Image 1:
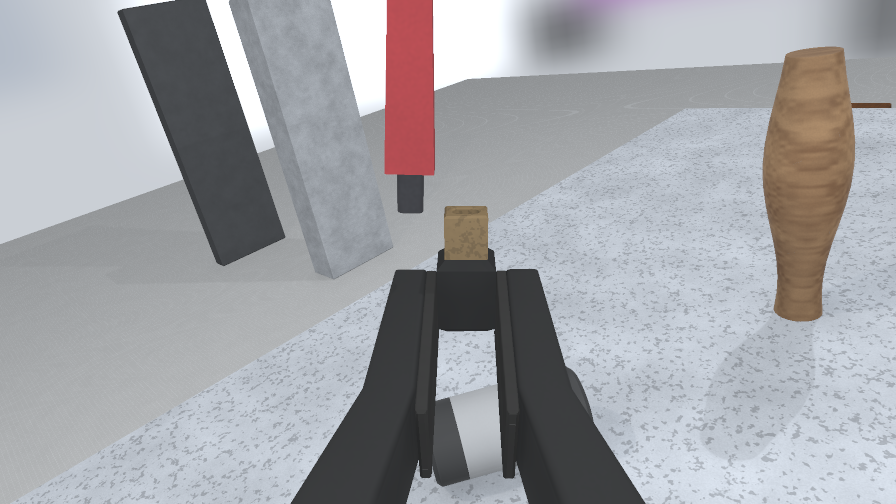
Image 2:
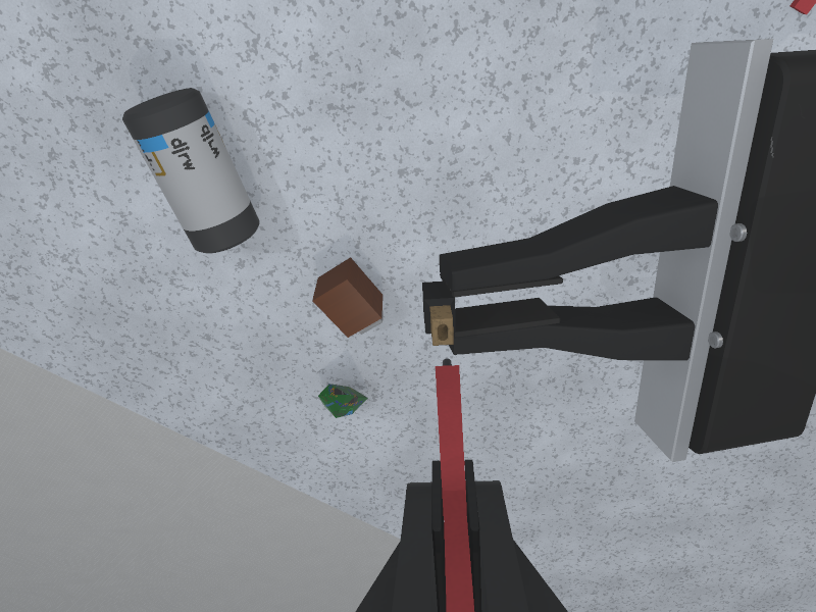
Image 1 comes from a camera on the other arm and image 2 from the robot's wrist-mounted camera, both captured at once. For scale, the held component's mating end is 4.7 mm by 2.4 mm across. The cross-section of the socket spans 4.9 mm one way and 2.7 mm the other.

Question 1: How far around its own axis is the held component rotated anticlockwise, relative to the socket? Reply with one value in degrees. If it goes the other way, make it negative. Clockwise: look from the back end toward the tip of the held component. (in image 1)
1
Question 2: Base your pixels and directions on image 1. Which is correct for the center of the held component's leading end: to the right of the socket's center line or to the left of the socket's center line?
left
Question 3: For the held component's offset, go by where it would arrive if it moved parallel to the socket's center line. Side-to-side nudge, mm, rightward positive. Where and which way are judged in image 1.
10.0 mm
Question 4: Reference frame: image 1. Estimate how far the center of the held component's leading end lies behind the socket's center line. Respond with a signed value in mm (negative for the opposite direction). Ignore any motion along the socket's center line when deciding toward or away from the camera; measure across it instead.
-0.3
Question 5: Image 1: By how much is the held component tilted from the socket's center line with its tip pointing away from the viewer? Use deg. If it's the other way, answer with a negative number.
-3
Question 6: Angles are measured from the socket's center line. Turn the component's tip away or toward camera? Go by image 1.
away
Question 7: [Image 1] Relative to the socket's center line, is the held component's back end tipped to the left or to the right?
right
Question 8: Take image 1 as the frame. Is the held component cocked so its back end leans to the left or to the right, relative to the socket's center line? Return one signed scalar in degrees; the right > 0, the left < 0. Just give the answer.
3
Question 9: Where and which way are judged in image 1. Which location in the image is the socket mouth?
(465, 210)
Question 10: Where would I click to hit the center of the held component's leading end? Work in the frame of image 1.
(410, 211)
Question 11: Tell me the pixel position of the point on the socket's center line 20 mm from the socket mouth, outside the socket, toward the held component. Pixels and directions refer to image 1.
(465, 97)
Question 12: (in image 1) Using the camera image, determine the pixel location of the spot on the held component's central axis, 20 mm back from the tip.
(410, 96)
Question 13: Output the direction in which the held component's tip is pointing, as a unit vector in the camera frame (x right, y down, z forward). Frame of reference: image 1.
[-0.02, 0.92, 0.38]
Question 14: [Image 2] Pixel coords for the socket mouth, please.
(442, 333)
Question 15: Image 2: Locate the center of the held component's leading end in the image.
(447, 365)
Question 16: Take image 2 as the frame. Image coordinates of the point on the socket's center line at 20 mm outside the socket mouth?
(449, 373)
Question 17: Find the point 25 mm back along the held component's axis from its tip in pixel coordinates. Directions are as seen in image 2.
(450, 419)
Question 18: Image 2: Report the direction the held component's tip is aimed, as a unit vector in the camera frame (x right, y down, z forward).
[0.04, -0.39, 0.92]
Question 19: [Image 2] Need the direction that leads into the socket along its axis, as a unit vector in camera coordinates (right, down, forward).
[-0.02, -0.42, 0.91]
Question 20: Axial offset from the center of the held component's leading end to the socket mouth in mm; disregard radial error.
0.3 mm
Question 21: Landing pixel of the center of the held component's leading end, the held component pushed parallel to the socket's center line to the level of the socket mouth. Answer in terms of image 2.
(447, 365)
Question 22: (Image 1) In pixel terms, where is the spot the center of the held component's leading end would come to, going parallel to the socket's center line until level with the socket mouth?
(410, 212)
